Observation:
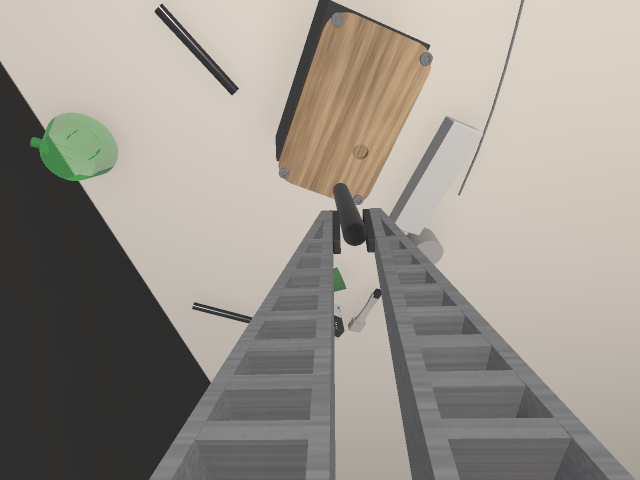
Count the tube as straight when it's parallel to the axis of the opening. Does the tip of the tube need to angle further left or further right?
Further right

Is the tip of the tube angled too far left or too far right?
Too far left

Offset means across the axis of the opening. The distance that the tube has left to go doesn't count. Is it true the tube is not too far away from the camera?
No

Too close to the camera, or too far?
Too far.

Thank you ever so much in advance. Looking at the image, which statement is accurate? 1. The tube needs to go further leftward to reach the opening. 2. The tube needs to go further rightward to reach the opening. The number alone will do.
2

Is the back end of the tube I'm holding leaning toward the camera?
Yes.

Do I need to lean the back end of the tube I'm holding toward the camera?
No.
